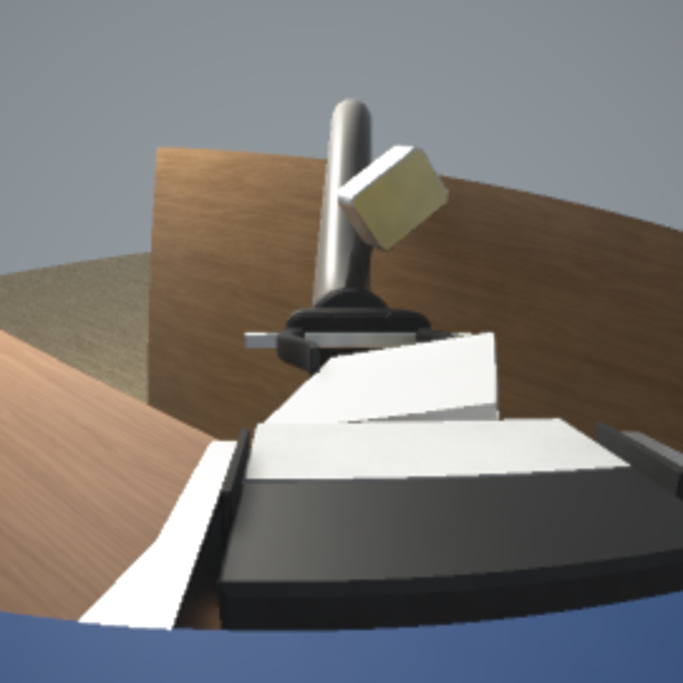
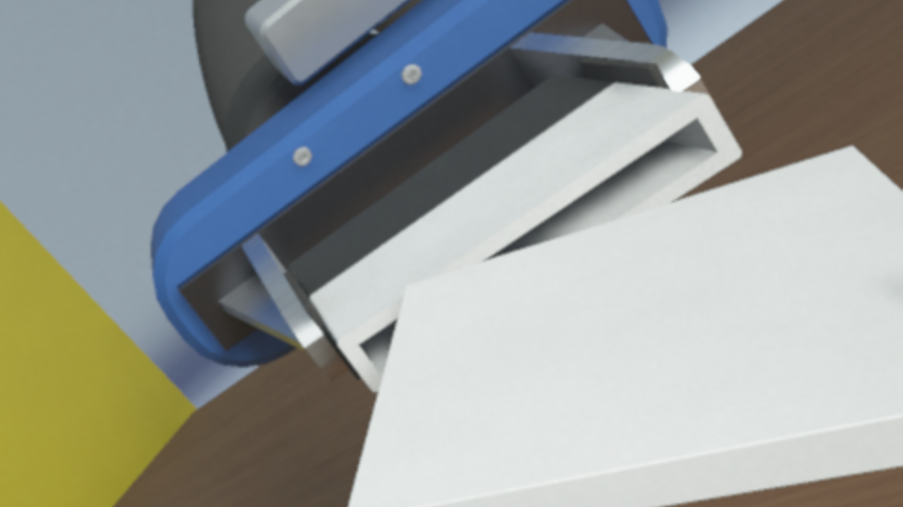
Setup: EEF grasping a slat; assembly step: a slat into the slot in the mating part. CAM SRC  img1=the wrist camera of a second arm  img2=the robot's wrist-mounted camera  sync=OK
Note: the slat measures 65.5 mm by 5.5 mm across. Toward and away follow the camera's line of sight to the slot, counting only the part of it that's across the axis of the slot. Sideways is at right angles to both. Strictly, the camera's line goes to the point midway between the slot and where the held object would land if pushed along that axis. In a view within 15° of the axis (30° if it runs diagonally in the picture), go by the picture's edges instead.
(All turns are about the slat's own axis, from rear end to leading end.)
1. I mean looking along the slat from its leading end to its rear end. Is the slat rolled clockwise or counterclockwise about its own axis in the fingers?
Counterclockwise
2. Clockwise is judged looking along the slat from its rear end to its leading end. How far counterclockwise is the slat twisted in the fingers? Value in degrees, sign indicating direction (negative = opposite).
-13.8
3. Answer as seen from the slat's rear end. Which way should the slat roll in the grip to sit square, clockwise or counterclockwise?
Counterclockwise
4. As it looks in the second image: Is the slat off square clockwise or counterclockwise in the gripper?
Clockwise
